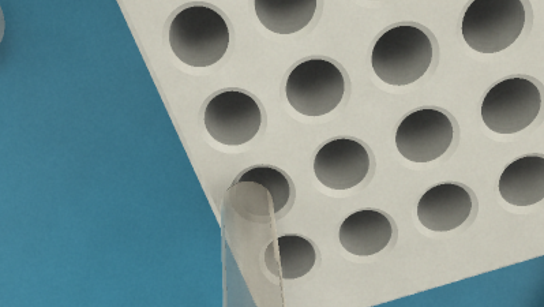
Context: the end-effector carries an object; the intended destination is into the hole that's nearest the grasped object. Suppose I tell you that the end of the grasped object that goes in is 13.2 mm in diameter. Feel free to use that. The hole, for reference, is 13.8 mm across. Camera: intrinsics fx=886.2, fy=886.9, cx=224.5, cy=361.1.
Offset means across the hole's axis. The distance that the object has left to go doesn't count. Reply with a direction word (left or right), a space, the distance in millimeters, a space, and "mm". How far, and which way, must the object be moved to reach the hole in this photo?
right 4.0 mm
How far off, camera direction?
1.3 mm too far from the camera.
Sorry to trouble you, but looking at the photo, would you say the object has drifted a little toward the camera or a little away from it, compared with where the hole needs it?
away
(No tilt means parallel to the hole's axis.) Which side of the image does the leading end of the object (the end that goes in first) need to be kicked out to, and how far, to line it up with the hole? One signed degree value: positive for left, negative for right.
-3°
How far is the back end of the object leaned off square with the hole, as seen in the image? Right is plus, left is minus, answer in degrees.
3°
